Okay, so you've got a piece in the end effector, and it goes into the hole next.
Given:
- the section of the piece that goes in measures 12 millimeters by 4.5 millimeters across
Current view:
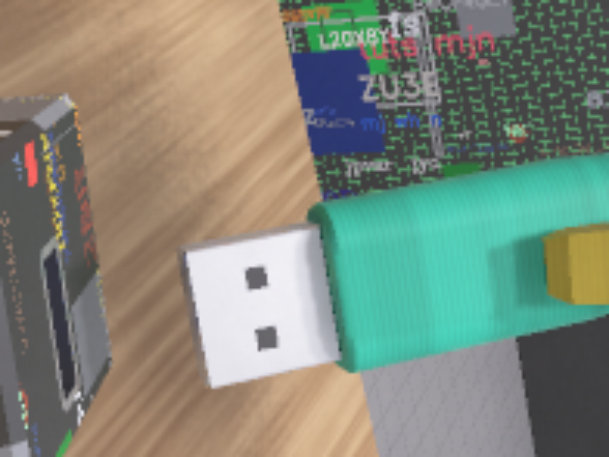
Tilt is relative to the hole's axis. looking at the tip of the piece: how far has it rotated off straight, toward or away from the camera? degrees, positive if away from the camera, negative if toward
-16°
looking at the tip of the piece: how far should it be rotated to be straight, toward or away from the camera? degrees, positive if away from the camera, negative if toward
+16°
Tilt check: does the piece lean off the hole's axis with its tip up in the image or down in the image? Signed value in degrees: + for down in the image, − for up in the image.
8
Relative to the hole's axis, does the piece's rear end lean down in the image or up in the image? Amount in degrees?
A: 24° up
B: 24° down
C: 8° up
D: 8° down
C
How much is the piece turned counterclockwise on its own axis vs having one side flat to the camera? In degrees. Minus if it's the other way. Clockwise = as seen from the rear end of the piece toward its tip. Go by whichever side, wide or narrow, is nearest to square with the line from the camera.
11
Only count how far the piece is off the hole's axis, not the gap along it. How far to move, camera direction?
2.4 mm toward the camera.
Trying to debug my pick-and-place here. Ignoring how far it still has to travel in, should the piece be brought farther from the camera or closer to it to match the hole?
Closer
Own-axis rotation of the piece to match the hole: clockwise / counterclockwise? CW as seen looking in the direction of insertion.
Counterclockwise
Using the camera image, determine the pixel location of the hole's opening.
(60,324)
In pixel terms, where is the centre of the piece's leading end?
(191,317)
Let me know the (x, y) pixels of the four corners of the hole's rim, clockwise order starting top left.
(55,245), (76,382), (64,402), (42,261)
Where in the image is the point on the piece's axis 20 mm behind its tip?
(411,271)
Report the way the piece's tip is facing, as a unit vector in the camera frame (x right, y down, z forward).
[-0.94, 0.20, -0.27]
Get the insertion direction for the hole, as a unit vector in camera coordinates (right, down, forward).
[-1.00, 0.07, 0.00]
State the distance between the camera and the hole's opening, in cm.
12.1 cm
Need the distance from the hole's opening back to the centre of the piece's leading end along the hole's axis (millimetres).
10.6
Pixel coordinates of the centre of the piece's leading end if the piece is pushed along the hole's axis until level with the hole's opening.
(67,326)
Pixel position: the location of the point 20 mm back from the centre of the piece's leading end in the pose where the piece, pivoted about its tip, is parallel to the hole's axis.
(425,301)
